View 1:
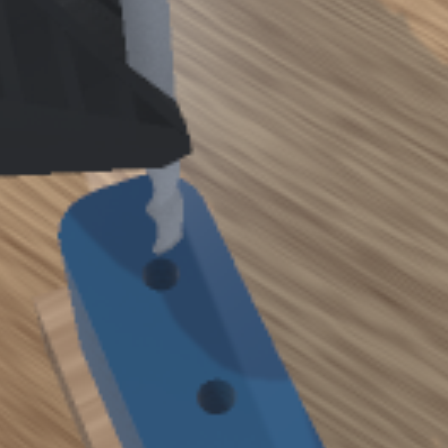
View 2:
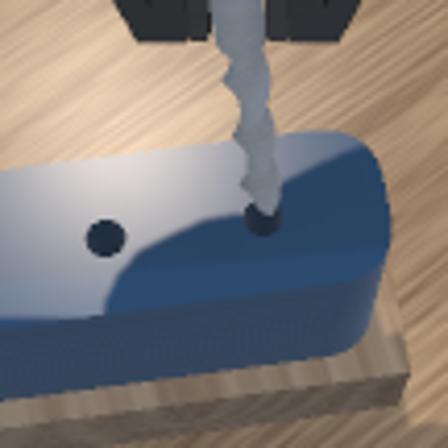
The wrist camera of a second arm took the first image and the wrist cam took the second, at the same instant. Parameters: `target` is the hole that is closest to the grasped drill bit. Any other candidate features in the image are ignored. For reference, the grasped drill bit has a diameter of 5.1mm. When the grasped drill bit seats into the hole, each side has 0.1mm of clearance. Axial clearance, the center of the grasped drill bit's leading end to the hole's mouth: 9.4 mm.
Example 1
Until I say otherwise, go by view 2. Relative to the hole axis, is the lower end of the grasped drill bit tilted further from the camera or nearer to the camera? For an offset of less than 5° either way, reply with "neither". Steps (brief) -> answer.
If it were straight, the grasped drill bit would be seen about 24° from end-on
It's seen about 25° from end-on
Its upper end leans 25 - 24 = 1° further from the camera, so its lower end points nearer to the camera
Final answer: neither
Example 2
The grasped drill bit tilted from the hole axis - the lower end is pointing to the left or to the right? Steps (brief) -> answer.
Lower end at (262, 198)
30 mm back along its center line: (246, 78)
If it were straight, that would be at (264, 81)
The difference has a component of 18.5 px to the left
At about 9.68 px/mm, that's 18.5 / 9.68 = 1.9 mm
Its upper end leans asin(1.9 / 30) = 4° that way, so its lower end points to the right
Final answer: Right
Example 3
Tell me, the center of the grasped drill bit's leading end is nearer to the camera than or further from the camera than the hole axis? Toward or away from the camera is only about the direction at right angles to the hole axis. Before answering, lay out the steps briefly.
View 2: lower end at (262, 198), hole at (263, 217)
View 1: lower end at (167, 241), hole at (160, 274)
Let g be the gap along the axis, d the offset away from view 2's camera, and s the offset to the right in view 2
s ≈ -0.2 mm
In view 2 it looks 2.4 mm out along the axis: 0.39 g + 0.92 d = 2.4
In view 1 it looks 4.4 mm out along the axis: 0.48 g - 0.1 d + 0.87 s = 4.4
Solving: g = 9.3 mm, d = -1.3 mm
Final answer: Nearer
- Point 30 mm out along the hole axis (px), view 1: (149, 162)
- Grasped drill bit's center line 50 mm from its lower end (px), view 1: (149, 47)
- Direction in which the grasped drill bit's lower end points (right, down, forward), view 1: [-0.02, 0.61, 0.80]
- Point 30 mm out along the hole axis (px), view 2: (265, 111)
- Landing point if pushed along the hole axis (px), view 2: (261, 227)
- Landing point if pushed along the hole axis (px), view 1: (170, 273)
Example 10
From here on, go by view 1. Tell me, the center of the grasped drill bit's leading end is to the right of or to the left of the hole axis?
Right
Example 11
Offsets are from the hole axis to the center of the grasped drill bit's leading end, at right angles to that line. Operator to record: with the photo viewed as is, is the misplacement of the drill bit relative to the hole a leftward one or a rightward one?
Rightward
